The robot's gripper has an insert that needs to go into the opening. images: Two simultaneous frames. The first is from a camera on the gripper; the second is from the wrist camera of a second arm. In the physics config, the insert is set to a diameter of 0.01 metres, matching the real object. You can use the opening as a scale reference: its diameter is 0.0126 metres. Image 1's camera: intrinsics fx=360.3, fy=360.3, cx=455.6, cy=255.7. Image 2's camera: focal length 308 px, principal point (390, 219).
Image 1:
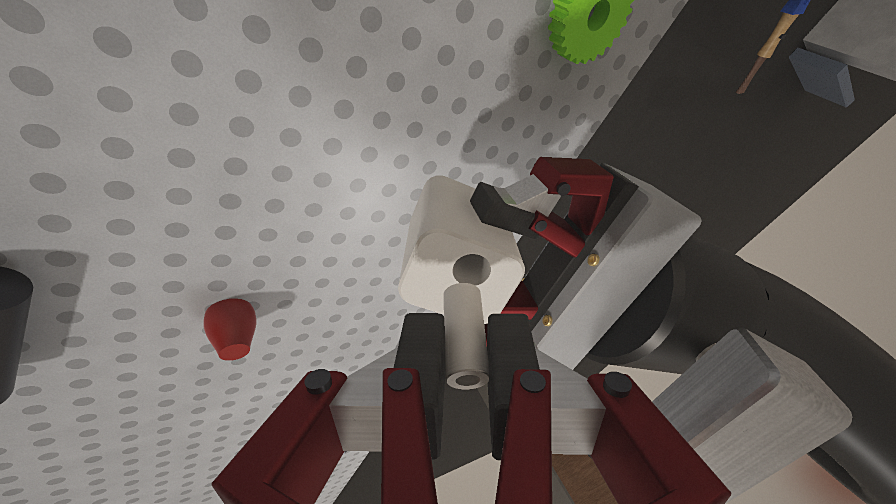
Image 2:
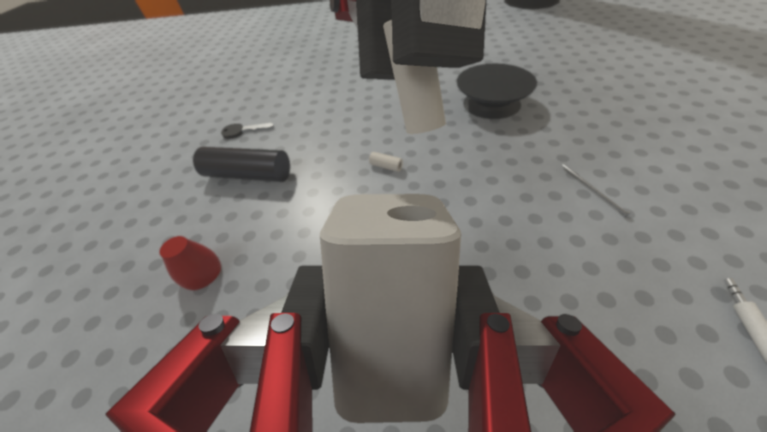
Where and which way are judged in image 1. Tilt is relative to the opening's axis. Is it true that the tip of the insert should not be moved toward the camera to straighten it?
Yes
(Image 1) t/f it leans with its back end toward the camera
false
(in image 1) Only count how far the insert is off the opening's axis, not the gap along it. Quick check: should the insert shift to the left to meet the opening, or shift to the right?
It should shift to the right.
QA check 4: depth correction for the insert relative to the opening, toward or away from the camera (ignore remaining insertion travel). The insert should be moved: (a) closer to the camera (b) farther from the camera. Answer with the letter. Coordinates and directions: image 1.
b
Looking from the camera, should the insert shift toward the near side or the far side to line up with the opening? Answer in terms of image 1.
Far side
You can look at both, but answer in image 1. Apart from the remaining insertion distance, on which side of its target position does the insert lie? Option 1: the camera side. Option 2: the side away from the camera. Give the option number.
1
